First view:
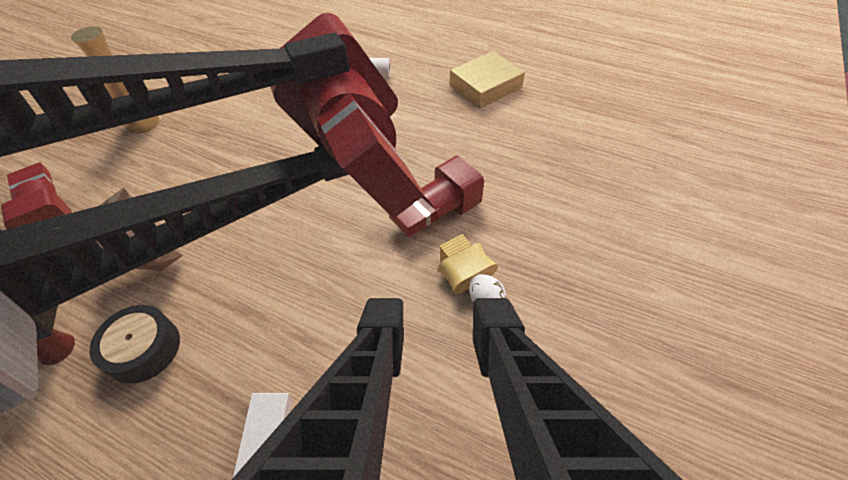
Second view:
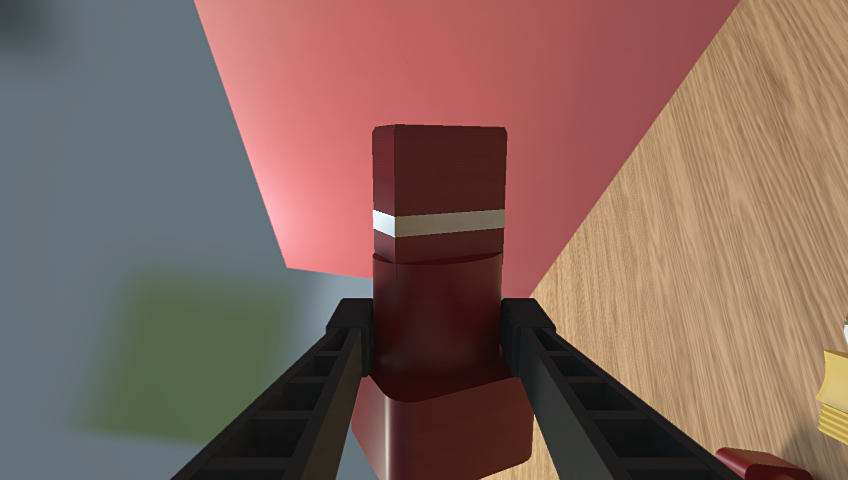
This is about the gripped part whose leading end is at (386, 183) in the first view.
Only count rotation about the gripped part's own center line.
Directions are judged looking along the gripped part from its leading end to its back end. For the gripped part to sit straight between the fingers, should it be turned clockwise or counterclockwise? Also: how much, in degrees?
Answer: Clockwise, 26°

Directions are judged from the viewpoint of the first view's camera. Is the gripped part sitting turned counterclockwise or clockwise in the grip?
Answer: Counterclockwise
